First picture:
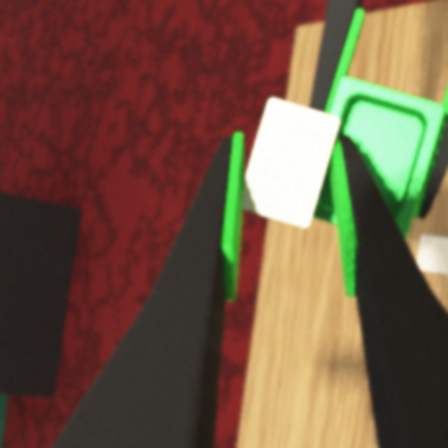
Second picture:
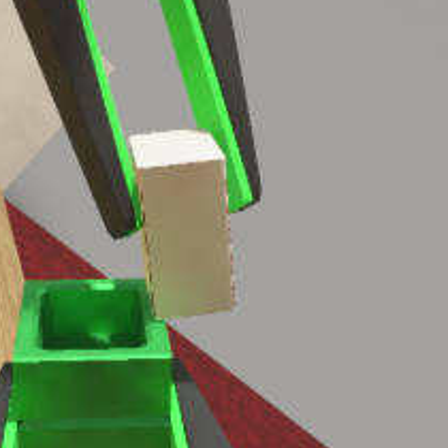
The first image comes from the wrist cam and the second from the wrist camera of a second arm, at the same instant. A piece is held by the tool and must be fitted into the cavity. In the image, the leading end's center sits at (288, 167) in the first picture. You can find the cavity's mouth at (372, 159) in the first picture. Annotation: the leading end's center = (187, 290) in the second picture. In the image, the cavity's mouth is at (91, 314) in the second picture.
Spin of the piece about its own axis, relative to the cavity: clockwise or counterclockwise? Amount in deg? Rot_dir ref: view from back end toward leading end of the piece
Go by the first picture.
0.8° counterclockwise
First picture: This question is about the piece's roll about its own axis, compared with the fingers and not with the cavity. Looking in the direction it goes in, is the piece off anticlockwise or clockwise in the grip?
clockwise
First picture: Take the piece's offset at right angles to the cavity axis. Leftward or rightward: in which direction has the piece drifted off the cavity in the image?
Leftward
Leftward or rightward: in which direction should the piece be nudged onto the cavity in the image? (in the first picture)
Rightward
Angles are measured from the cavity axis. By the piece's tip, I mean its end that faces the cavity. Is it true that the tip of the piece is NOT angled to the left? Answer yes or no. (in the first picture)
no
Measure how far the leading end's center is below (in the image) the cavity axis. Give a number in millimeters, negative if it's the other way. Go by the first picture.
1.7
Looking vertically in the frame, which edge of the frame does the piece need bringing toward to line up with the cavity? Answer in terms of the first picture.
The top edge
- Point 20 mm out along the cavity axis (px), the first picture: (372, 151)
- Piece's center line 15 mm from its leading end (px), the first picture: (288, 164)
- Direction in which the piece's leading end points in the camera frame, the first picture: [-0.06, 0.13, 0.99]
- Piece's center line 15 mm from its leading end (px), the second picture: (179, 205)
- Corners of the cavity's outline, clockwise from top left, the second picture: (41, 286), (139, 284), (148, 346), (35, 348)
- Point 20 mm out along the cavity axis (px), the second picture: (88, 193)
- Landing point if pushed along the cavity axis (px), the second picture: (187, 295)
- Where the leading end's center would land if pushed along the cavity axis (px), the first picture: (288, 167)
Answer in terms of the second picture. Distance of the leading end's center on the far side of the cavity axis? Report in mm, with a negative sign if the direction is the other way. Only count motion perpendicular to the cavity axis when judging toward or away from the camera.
7.6
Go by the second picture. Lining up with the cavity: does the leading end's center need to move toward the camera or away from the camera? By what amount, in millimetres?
7.6 mm toward
